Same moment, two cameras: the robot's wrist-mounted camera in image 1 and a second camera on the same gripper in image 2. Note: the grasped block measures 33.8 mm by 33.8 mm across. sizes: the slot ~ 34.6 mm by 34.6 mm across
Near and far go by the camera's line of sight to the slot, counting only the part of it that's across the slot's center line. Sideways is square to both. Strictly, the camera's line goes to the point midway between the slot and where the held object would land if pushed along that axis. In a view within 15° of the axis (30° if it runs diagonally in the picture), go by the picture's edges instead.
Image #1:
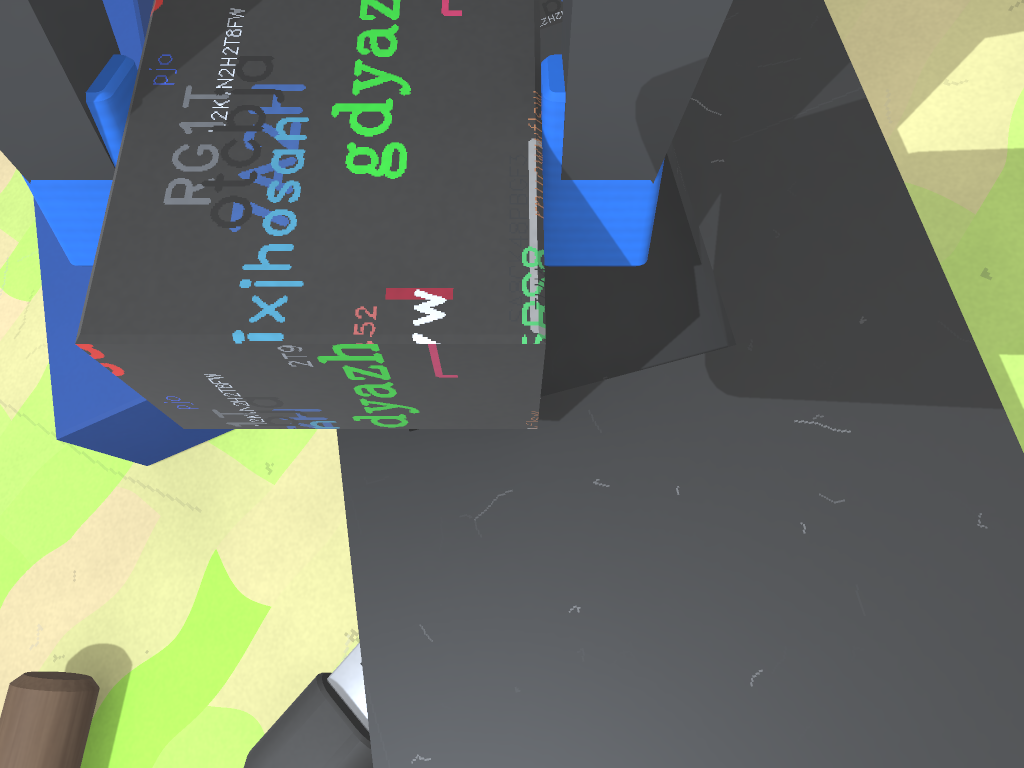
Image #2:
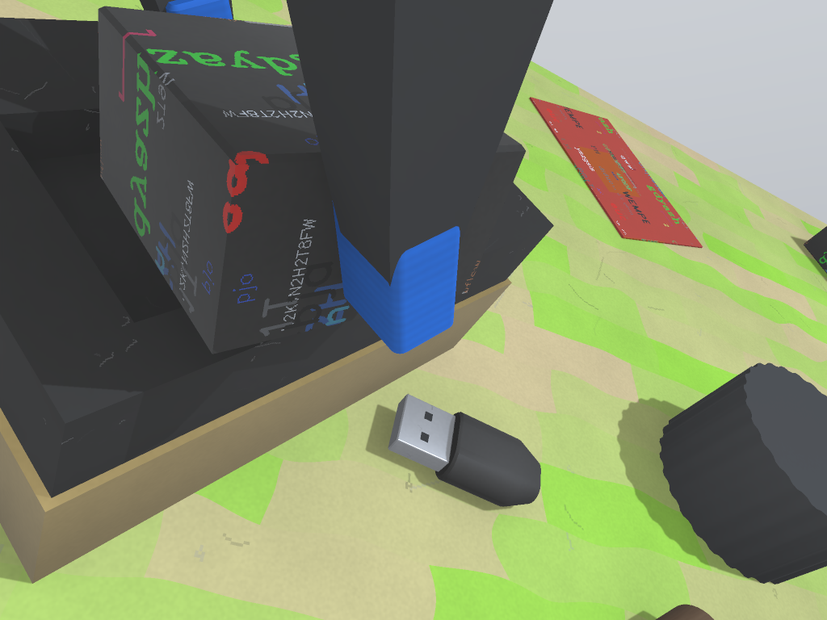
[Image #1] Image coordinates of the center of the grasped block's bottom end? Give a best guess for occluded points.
[373, 276]

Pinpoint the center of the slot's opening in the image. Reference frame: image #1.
[533, 245]

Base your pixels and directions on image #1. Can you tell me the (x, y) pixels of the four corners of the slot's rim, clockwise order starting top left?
[370, 164], [649, 71], [736, 344], [409, 431]

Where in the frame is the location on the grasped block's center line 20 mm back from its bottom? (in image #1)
[331, 153]

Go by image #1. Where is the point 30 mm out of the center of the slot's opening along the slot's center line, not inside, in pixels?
[441, 56]

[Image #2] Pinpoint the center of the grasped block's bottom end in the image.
[286, 238]

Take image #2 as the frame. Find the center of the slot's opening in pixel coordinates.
[192, 189]

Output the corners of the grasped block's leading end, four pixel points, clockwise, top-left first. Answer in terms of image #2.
[106, 181], [330, 168], [460, 293], [214, 353]

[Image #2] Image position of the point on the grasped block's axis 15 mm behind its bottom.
[307, 127]

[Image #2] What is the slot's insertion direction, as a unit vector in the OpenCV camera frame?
[-0.46, 0.60, 0.66]

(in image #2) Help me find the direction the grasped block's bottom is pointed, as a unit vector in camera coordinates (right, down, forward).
[-0.28, 0.77, 0.57]

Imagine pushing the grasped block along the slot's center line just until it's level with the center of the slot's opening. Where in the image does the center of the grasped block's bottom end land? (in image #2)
[269, 273]

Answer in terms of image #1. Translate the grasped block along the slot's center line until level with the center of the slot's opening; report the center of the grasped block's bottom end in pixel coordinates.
[398, 302]

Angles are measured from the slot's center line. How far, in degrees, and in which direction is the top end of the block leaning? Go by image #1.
14° to the right

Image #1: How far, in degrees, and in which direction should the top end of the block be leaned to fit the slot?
14° to the left

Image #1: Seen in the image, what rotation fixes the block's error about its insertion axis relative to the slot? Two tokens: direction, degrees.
anticlockwise 10

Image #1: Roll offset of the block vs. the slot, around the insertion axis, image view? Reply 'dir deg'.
cw 10

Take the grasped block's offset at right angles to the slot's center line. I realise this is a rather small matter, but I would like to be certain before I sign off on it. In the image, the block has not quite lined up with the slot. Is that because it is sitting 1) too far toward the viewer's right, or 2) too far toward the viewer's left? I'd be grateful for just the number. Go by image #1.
2

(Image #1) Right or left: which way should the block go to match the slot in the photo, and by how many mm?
Right, 15.9 mm

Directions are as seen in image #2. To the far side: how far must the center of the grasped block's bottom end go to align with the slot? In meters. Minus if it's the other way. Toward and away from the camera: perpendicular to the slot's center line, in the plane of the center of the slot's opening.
0.0098
